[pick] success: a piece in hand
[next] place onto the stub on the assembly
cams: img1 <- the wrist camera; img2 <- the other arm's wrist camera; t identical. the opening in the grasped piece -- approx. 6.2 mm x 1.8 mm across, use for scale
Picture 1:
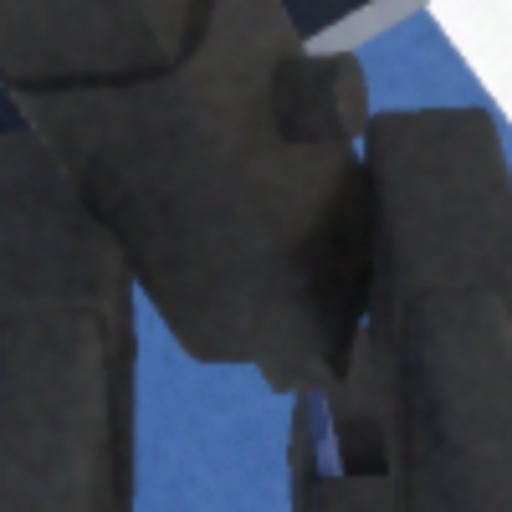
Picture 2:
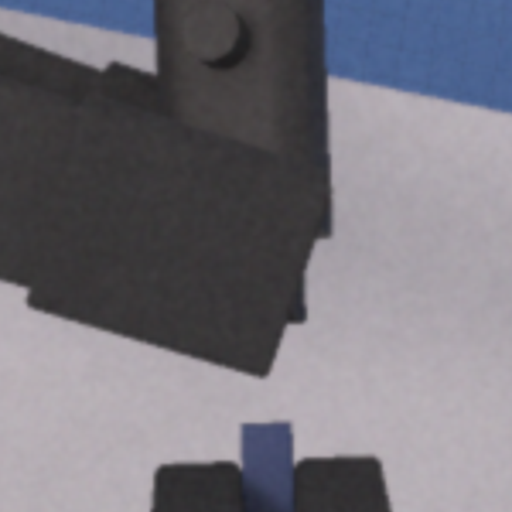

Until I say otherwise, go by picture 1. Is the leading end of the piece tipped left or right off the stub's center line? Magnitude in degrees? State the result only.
12 degrees right
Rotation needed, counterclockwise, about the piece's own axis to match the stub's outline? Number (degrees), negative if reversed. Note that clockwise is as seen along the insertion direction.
15
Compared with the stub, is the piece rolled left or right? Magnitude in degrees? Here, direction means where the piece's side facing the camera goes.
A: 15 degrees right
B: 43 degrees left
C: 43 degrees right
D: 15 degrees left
D
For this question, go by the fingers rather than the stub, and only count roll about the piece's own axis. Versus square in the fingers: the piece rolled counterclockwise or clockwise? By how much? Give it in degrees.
15 degrees clockwise
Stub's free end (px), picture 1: (317, 412)
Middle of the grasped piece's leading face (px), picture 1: (320, 337)
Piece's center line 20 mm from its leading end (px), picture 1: (229, 182)
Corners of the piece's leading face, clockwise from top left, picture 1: (296, 283), (367, 280), (345, 393), (272, 395)
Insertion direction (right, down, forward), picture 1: [0.15, 0.66, 0.74]
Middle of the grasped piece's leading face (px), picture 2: (254, 325)
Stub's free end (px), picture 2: (266, 424)
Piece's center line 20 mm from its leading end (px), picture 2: (245, 136)
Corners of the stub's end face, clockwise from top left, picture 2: (240, 423), (291, 421), (292, 424), (240, 426)
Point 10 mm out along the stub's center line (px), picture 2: (262, 334)
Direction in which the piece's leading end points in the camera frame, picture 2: [0.05, 1.00, 0.07]
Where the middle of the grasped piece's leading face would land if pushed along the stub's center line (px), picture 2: (258, 427)
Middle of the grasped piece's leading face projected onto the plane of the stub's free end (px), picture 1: (337, 418)
